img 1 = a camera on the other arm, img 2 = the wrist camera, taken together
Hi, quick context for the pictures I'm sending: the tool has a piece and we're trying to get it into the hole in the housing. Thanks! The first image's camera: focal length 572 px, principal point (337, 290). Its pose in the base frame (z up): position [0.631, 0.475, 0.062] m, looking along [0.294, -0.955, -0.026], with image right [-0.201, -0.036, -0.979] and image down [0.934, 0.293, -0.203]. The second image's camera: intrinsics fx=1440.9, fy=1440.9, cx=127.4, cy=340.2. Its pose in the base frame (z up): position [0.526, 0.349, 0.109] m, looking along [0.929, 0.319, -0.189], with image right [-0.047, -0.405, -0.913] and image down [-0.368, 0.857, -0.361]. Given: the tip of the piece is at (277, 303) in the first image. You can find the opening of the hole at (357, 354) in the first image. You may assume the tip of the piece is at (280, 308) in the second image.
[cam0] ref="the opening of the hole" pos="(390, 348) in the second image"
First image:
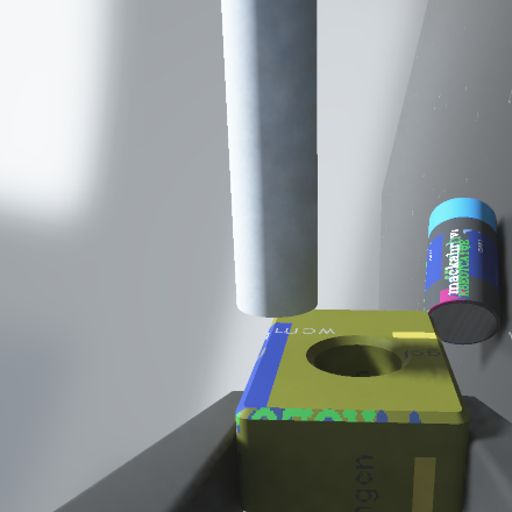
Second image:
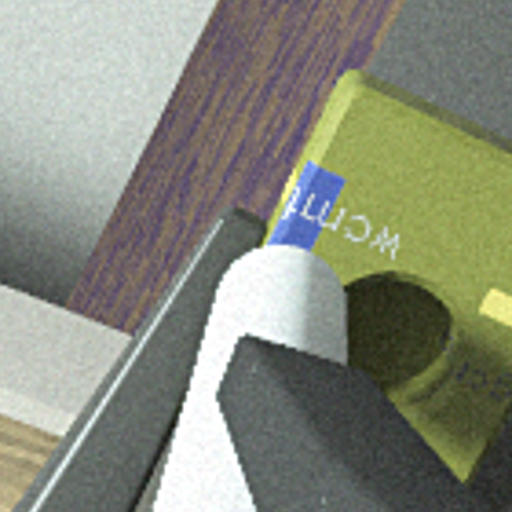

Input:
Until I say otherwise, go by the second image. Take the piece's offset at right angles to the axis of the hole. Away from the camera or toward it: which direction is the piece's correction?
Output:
Away from the camera.
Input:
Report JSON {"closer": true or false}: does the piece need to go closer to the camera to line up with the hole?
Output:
{"closer": false}
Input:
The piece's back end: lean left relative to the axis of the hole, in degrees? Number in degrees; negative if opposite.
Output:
1
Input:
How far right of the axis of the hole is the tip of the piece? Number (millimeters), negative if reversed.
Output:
-11
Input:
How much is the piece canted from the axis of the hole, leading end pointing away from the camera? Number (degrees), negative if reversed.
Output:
-1
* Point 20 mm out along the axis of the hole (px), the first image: (360, 235)
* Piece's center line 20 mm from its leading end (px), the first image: (274, 179)
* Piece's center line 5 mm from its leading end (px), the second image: (278, 323)
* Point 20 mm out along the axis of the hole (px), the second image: (399, 411)
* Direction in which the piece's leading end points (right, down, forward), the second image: [0.14, -0.31, 0.94]
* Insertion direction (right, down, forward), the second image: [0.13, -0.29, 0.95]
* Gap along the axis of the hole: 8 mm
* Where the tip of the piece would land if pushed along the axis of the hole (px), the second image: (283, 287)
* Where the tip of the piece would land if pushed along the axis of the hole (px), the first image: (278, 350)
